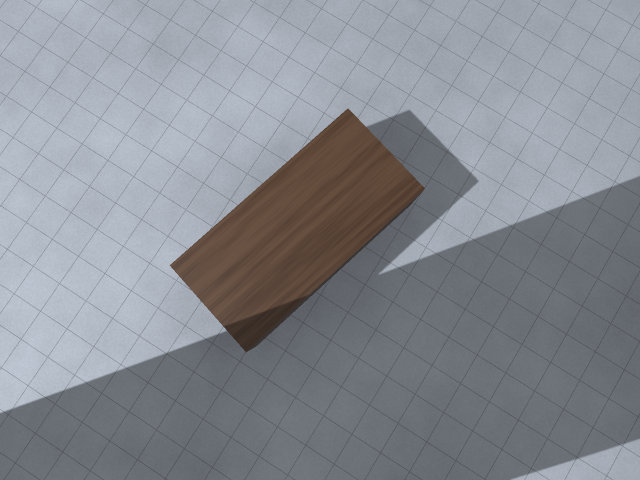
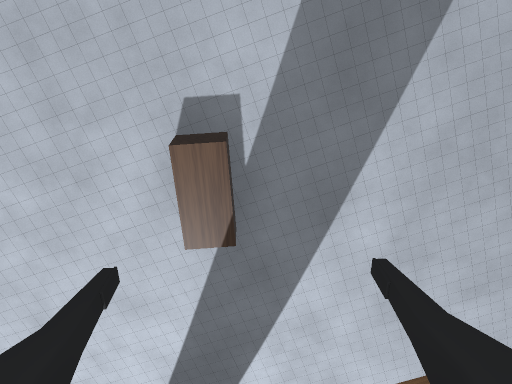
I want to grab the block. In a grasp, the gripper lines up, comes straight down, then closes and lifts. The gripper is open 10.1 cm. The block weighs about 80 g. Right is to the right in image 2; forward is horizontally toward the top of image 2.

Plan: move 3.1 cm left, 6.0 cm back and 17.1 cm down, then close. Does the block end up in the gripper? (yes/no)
yes

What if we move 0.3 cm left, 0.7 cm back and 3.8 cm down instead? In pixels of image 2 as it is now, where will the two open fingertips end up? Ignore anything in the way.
(139, 241) and (339, 234)

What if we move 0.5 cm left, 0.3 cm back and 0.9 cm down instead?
(114, 267) and (352, 259)

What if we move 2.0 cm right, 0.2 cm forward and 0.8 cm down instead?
(171, 257) and (411, 249)
